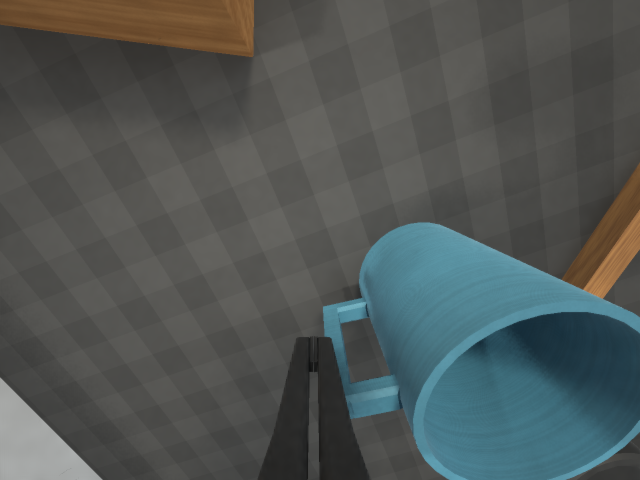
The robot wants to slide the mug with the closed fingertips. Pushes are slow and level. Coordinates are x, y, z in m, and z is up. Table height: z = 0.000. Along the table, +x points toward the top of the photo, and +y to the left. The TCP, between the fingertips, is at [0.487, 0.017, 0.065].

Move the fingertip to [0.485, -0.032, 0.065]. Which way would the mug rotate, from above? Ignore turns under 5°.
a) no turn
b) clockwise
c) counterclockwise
a

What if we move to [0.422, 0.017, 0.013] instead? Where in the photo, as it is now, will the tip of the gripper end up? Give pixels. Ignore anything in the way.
[314, 364]

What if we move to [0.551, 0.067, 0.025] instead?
[220, 191]
